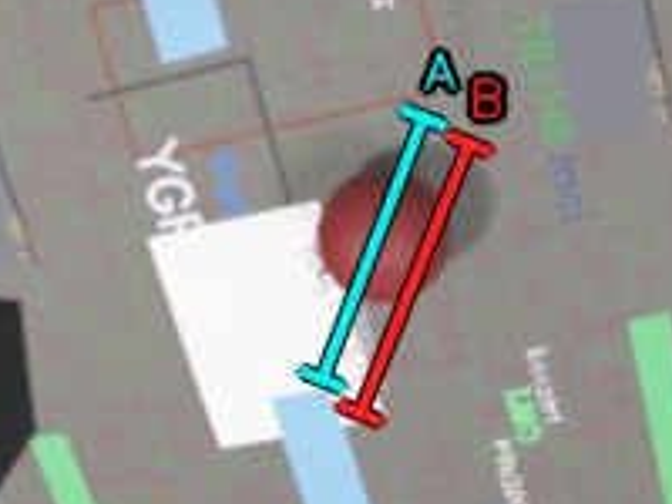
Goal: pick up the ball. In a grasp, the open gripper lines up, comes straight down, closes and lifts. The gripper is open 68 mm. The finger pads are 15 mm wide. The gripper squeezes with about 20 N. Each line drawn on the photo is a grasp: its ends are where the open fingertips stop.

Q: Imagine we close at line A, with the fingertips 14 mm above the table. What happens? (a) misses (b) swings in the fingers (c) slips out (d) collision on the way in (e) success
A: e
